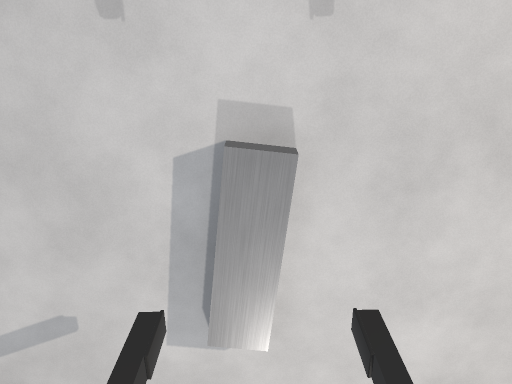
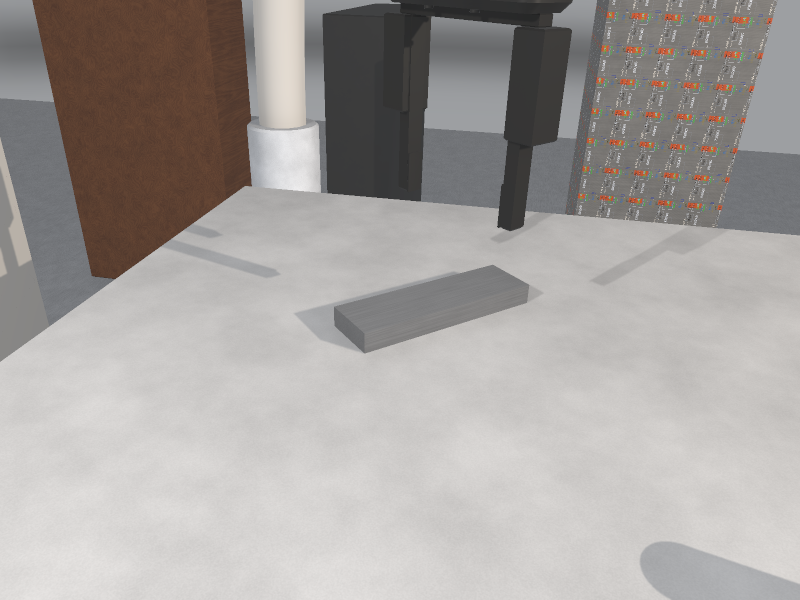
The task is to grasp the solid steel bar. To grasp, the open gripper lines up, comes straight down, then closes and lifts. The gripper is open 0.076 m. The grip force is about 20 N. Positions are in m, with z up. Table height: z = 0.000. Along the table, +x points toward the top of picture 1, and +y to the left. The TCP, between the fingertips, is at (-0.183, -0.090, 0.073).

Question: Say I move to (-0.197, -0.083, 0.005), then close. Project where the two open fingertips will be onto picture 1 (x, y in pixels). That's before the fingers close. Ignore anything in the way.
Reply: (181, 262) and (310, 261)

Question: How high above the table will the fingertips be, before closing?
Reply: 0.005 m

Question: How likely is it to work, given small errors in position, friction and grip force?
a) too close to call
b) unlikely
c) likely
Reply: c
